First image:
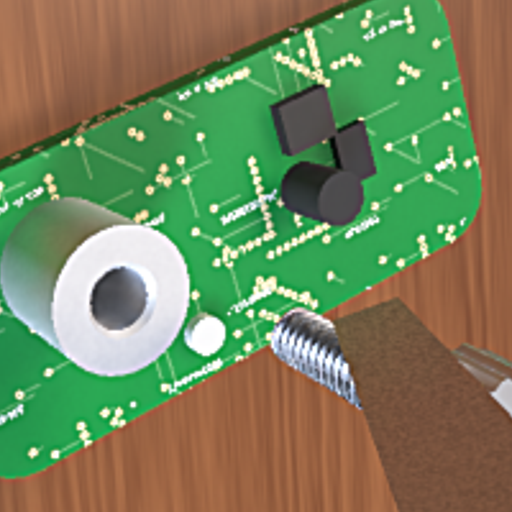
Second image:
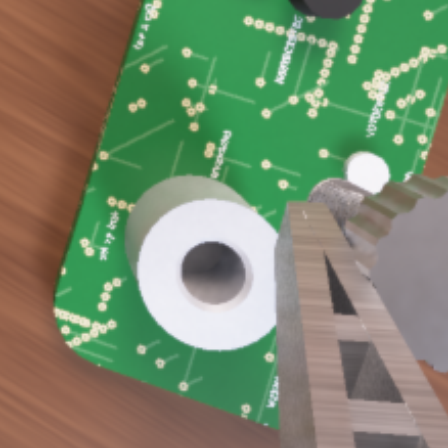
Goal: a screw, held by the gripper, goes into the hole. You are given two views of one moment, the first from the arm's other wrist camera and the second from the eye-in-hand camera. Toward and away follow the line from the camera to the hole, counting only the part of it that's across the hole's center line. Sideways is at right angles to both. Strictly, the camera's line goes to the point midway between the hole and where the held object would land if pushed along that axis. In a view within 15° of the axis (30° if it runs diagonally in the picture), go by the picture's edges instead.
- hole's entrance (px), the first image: (122, 300)
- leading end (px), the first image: (292, 333)
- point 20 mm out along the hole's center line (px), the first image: (243, 372)
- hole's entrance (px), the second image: (214, 274)
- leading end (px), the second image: (334, 205)
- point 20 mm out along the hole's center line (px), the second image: (258, 340)
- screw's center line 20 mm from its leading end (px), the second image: (438, 267)
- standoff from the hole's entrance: 9.5 mm
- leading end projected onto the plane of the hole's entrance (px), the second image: (307, 185)
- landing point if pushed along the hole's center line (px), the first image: (233, 303)
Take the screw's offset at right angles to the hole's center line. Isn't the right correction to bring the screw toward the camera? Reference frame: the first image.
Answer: Yes
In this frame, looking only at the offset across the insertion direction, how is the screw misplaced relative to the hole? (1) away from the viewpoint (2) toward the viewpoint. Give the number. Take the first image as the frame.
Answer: 1
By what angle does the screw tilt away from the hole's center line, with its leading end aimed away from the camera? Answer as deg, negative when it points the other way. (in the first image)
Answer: -4.6
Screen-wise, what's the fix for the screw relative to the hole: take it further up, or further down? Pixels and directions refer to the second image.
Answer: Take it further down on the screen.
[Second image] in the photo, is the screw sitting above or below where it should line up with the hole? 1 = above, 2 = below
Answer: 1
